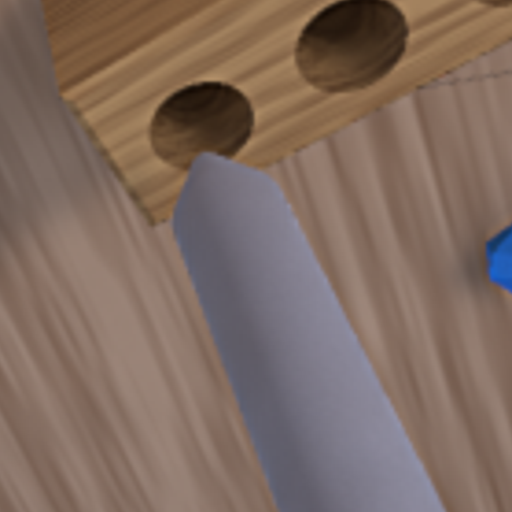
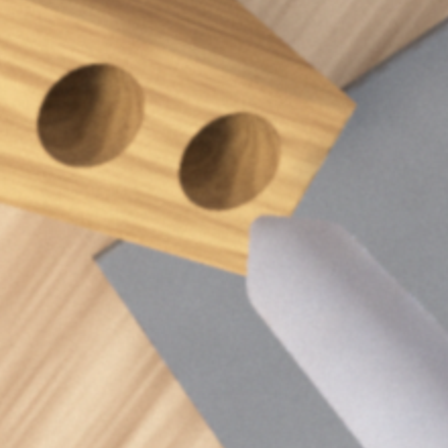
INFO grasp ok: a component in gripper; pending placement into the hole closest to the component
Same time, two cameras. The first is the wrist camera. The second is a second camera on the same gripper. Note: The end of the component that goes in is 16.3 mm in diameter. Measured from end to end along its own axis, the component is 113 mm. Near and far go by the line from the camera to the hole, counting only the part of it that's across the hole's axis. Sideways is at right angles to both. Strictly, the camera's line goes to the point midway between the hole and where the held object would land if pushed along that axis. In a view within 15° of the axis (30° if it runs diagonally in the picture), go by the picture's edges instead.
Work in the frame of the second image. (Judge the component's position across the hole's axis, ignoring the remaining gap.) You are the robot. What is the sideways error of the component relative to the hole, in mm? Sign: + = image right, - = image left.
-2.6 mm
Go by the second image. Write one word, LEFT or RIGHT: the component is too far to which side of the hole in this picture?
LEFT
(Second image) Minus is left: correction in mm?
2.6 mm
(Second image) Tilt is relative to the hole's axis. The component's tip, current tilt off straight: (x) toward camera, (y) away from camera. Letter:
y
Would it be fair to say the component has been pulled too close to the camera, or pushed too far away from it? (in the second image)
pushed
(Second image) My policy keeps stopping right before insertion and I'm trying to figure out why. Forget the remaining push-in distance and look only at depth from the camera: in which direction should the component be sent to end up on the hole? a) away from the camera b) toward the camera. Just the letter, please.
b
